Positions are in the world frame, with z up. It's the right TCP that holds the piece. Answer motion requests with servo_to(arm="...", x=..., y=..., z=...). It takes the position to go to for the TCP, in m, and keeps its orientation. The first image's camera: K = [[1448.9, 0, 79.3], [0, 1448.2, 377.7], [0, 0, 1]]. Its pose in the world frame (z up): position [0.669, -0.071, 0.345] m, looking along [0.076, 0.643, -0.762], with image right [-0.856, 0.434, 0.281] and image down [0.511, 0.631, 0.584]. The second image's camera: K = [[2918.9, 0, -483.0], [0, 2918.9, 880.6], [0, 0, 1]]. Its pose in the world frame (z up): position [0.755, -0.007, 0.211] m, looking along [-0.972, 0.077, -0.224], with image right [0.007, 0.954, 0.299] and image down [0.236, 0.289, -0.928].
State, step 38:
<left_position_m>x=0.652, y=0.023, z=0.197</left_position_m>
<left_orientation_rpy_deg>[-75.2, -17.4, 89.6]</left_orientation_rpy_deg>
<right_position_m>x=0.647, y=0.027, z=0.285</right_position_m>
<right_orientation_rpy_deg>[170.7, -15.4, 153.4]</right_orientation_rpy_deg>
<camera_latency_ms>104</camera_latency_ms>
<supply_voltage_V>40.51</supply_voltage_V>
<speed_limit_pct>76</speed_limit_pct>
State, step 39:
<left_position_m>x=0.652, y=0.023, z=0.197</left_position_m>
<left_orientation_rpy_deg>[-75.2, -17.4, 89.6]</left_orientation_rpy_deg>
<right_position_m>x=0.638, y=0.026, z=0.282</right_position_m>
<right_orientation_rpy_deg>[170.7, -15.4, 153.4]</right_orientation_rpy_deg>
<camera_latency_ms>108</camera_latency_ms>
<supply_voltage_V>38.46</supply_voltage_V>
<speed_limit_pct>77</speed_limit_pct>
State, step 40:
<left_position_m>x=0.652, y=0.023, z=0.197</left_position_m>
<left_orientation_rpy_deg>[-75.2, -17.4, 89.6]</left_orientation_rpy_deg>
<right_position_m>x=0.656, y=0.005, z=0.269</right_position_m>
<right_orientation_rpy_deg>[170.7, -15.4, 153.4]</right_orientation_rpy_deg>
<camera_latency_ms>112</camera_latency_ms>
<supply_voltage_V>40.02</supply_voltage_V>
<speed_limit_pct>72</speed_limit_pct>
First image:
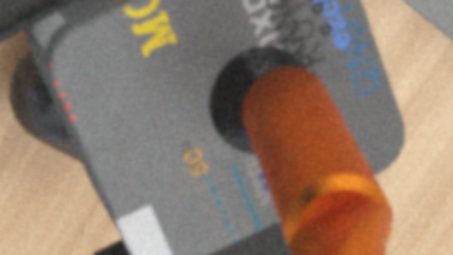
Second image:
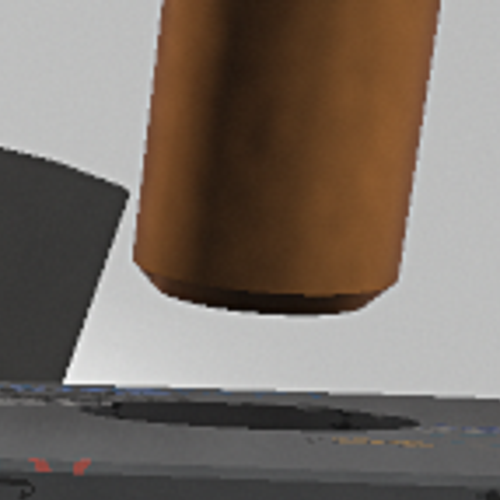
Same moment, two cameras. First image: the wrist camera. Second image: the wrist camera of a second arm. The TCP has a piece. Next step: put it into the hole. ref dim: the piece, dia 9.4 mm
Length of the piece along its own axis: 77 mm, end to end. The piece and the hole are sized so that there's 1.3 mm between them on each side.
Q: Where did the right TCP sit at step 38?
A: x=0.647, y=0.027, z=0.285

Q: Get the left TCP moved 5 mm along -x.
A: servo_to(arm="left", x=0.647, y=0.023, z=0.197)
